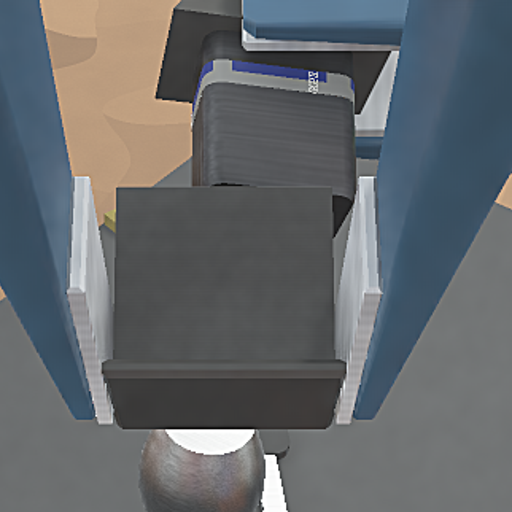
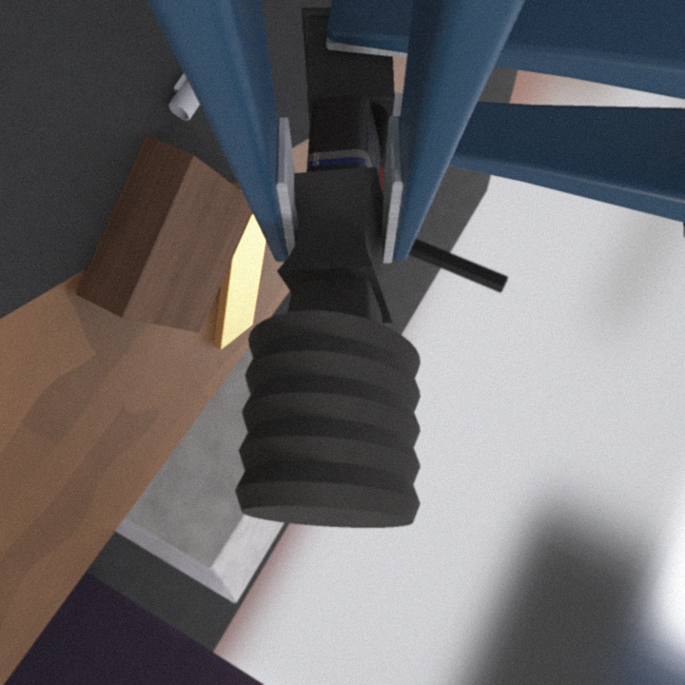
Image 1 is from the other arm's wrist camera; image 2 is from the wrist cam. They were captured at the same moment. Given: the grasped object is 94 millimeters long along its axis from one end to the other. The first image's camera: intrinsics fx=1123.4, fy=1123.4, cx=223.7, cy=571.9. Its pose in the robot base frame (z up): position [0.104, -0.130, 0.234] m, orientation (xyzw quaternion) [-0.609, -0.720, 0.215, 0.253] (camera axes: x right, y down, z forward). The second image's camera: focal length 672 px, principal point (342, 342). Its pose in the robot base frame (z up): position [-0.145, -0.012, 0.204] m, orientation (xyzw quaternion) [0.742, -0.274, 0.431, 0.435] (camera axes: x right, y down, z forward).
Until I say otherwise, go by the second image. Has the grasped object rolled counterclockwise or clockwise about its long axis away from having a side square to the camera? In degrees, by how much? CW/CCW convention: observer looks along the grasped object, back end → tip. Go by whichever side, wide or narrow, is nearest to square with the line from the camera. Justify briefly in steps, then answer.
Across its tip, its midline runs from (320, 127) to (374, 122)
Square to the camera, that would run from (319, 123) to (374, 125)
So it's rolled about 12° counterclockwise
Answer: 12° counterclockwise

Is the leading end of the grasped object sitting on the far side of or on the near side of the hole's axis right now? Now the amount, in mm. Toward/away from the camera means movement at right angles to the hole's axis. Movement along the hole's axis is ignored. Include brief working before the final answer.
The second image: tip at (347, 124), hole at (350, 136)
The first image: tip at (272, 214), hole at (224, 222)
Let g be the gap along the axis, d the offset away from the second image's camera, and s the offset to the right in the second image
s ≈ -0.8 mm
In the second image it looks -2.7 mm out along the axis: 0.81 g + 0.59 d = -2.7
In the first image it looks 6.9 mm across the axis (right is positive): -1.0 d + 0.02 s = 6.9
Solving: g = 1.7 mm, d = -6.9 mm
Answer: 6.9 mm to the near side

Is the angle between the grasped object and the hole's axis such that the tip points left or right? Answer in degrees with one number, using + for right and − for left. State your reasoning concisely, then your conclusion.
Tip at (347, 124)
50 mm back along its center line: (339, 314)
If it were straight, that would be at (350, 314)
The difference has a component of 11.3 px left
At about 4.52 px/mm, that's 11.3 / 4.52 = 2.5 mm
Its back end leans asin(2.5 / 50) = 3° that way, so its tip points right
Answer: +3

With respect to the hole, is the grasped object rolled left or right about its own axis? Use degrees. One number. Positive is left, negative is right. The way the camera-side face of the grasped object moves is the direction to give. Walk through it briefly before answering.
Across its tip, its midline runs from (320, 127) to (374, 122)
Matched to the hole, that would run from (319, 123) to (374, 125)
So it's rolled about 11° left
Answer: +11

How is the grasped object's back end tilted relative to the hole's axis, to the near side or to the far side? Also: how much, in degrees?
0°

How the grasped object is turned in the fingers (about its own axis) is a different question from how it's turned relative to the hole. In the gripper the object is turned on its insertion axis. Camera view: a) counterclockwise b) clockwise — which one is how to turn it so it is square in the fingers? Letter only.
b

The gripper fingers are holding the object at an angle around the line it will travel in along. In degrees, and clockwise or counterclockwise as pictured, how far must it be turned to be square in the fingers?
11 degrees, clockwise

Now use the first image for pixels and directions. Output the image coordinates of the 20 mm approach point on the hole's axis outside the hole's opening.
(224, 92)

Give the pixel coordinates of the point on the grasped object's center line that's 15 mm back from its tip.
(271, 121)

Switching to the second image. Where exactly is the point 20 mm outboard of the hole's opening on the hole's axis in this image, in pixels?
(351, 205)

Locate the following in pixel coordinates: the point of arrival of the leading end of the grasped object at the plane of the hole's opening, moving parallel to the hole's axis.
(347, 119)

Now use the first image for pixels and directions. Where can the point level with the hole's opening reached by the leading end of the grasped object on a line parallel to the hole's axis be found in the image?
(272, 225)
